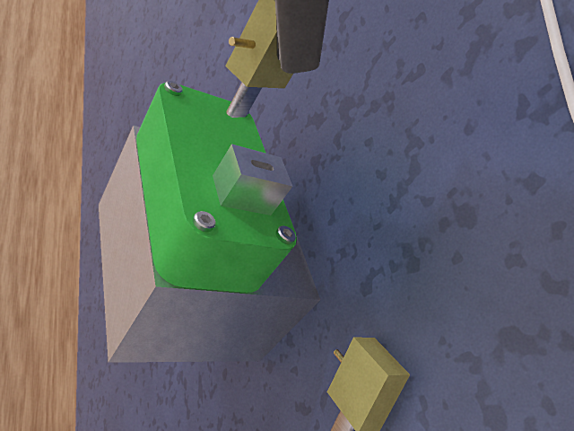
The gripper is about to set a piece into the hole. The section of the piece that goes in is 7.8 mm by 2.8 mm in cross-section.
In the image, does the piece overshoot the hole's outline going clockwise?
No.
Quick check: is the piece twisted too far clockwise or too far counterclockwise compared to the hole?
counterclockwise
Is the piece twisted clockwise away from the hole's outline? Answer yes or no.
No
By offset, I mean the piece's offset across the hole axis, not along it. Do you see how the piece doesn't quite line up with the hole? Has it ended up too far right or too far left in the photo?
It's ended up too far left.
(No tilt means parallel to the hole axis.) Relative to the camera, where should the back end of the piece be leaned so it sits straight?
Toward the camera
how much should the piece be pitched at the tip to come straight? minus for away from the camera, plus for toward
-3.9°
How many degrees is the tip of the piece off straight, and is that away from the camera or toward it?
3.9°, toward the camera
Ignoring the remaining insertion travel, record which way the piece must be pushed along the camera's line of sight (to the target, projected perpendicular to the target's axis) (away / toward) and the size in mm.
Toward, 2 mm
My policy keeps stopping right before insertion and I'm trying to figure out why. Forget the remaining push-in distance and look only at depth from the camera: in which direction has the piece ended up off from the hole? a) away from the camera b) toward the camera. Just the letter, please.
a
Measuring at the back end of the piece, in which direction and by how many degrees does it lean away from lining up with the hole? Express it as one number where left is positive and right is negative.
+1.6°
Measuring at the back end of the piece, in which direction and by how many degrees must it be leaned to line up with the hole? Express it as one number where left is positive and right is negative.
-1.6°
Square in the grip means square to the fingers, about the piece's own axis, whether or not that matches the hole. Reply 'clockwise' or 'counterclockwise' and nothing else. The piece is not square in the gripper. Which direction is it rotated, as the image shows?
counterclockwise
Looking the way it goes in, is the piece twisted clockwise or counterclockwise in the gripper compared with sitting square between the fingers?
It's twisted counterclockwise in the gripper.
